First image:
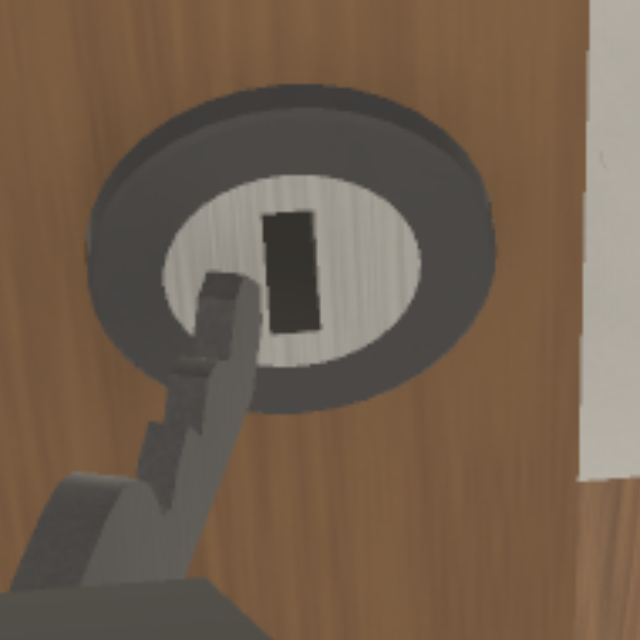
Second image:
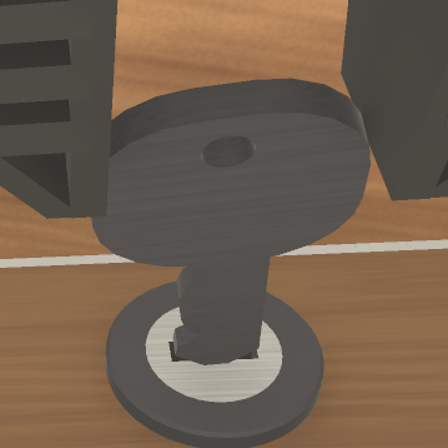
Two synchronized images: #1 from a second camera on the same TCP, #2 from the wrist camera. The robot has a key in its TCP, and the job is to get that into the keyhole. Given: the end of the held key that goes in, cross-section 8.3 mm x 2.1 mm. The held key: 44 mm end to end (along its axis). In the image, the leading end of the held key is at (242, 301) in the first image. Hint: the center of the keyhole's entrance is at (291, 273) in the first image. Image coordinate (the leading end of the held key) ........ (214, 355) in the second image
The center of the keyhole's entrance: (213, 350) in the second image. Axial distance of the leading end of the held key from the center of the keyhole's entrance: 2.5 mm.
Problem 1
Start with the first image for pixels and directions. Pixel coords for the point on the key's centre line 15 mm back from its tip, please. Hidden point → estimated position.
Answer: (175, 473)

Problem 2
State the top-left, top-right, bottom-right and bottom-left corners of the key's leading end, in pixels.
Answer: (223, 281), (260, 285), (262, 321), (225, 317)

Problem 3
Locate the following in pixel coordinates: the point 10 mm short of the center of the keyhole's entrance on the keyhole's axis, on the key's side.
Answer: (303, 398)

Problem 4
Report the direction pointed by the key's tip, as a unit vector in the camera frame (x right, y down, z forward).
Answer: [0.27, -0.64, 0.72]

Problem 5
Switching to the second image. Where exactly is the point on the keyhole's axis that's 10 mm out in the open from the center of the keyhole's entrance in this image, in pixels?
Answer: (221, 285)

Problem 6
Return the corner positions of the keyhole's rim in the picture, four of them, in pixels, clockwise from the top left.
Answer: (168, 341), (254, 338), (258, 358), (171, 361)

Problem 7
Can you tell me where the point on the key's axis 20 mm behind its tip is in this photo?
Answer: (219, 262)

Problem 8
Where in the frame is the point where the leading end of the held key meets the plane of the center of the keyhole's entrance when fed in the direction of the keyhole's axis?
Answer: (212, 370)

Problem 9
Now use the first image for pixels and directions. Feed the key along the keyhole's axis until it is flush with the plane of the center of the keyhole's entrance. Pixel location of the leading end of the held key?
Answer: (240, 271)

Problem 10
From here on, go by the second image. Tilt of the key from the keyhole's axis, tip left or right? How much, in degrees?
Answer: 2.0° right

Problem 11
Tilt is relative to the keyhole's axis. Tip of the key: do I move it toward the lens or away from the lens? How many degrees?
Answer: Toward the lens, 17.0°

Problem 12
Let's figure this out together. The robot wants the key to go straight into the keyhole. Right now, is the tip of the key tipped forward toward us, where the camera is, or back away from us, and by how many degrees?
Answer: Back away from us, 17.0 degrees.

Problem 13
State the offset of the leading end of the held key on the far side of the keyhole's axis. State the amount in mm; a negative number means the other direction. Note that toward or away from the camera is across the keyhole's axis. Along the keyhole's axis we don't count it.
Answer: -3

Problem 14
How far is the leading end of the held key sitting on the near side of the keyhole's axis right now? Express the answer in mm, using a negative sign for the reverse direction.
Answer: 3
